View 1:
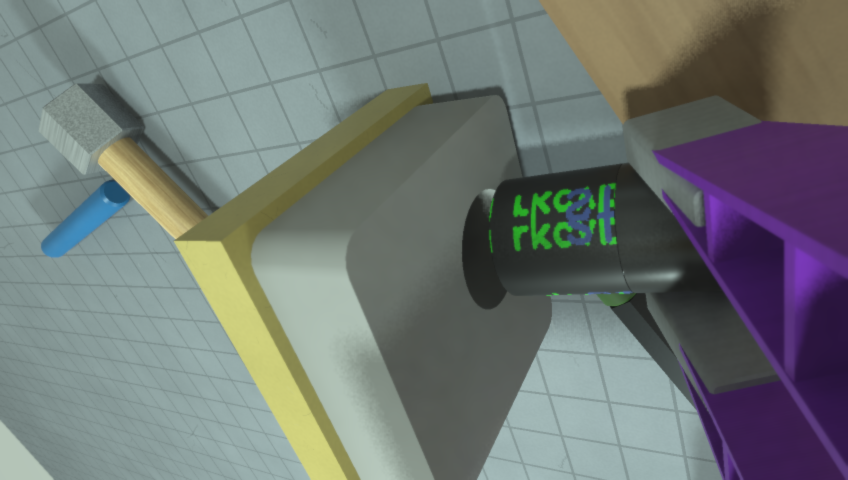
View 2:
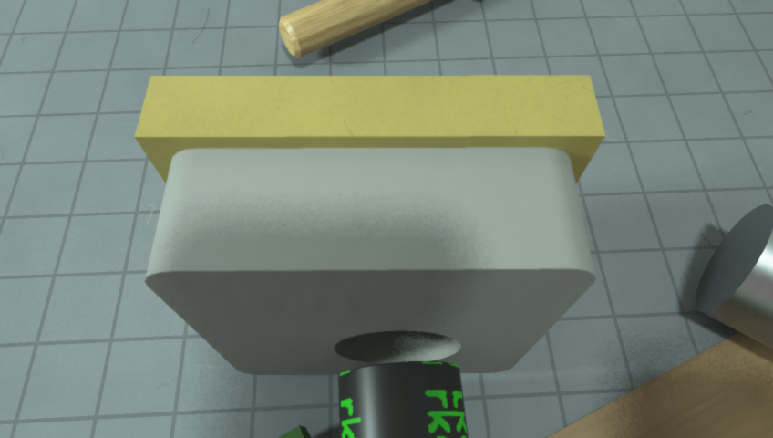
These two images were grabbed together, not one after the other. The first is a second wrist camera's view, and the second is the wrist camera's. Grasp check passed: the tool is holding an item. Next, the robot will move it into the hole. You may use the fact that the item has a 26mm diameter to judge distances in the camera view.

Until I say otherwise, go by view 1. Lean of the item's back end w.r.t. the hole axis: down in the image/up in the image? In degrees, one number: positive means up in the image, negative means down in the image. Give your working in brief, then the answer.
Tip at [512, 237]
30 mm back along its center line: [655, 225]
If it were straight, that would be at [655, 238]
The difference has a component of 12.7 px up in the image
At about 5.12 px/mm, that's 12.7 / 5.12 = 2.5 mm
Its back end leans asin(2.5 / 30) = 5° that way, so its tip points down in the image
So: 5
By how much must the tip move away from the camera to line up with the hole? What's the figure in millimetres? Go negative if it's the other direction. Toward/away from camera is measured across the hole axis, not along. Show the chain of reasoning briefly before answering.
View 1: tip at [512, 237], hole at [490, 249]
View 2: tip at [398, 371], hole at [397, 349]
Let g be the gap along the axis, d the offset away from view 1's camera, and s the offset downward in view 1
s ≈ -2.6 mm
In view 1 it looks 4.8 mm out along the axis: 0.9 g + 0.44 d + 0.01 s = 4.8
In view 2 it looks 0.2 mm across the axis (right is positive): -0.58 d - 0.82 s = 0.2
Solving: g = 3.7 mm, d = 3.3 mm
So: -3.3
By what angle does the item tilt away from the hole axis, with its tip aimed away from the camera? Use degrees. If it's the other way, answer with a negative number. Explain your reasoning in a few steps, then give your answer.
Tip at [512, 237]
30 mm back along its center line: [655, 225]
If it were straight, that would be at [655, 238]
The difference has a component of 0.5 px away from the camera
At about 1.06 px/mm, that's 0.5 / 1.06 = 0.5 mm
Its back end leans asin(0.5 / 30) = 1° that way, so its tip points towards the camera
So: -1
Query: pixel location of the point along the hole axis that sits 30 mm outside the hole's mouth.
[631, 251]
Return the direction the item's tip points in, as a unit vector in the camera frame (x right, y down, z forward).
[-0.85, 0.07, 0.52]
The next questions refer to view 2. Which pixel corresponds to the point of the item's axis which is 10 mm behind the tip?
[402, 421]
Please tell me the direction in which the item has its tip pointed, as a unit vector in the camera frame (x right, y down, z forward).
[-0.07, -0.90, 0.42]
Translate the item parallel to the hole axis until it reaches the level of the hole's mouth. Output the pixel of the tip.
[398, 354]
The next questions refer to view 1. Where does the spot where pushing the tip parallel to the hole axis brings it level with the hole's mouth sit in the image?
[497, 237]
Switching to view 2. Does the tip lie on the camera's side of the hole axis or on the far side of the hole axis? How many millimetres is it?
4.3 mm to the far side
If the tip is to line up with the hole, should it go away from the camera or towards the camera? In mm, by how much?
4.3 mm towards
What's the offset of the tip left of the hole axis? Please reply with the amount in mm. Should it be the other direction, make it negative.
-0.2
